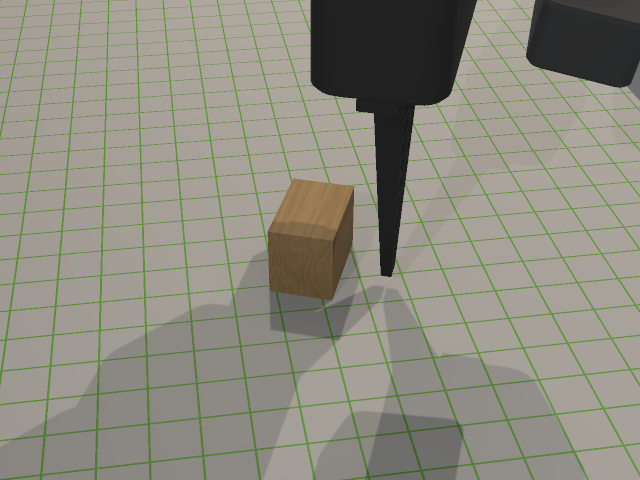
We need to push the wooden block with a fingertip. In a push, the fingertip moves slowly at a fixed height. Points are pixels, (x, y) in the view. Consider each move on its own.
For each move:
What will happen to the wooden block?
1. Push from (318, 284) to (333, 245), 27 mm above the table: It slides, and turns counterclockwise by about 10° (seen from above).
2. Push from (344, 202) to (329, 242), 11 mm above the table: It slides, and turns clockwise by about 10° (seen from above).
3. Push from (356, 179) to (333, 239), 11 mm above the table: It slides, and turns clockwise by about 10° (seen from above).
